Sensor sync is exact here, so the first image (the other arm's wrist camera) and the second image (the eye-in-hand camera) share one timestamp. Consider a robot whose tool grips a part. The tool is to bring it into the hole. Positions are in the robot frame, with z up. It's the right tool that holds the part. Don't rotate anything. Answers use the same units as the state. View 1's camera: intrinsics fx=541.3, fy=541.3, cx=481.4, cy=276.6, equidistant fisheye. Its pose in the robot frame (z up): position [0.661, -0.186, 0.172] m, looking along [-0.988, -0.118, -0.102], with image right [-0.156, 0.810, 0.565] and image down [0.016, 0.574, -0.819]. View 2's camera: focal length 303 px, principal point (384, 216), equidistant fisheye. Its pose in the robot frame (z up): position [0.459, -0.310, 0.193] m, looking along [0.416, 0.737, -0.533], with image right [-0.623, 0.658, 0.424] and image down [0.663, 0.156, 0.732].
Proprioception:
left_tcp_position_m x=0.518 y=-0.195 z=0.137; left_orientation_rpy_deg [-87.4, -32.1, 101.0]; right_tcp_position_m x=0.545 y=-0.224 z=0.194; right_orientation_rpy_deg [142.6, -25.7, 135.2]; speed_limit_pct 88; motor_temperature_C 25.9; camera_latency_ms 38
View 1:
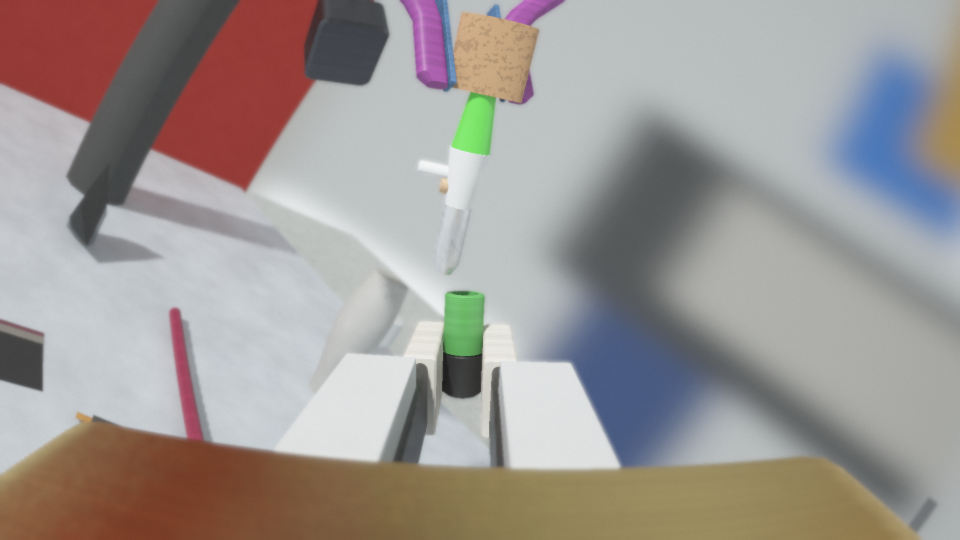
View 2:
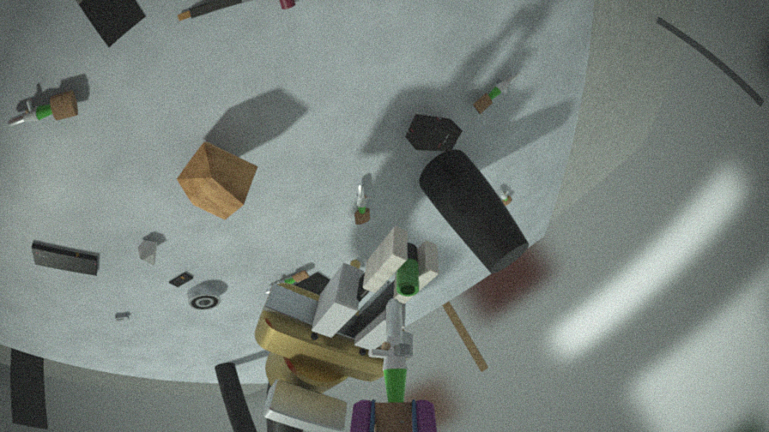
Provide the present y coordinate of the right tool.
-0.224
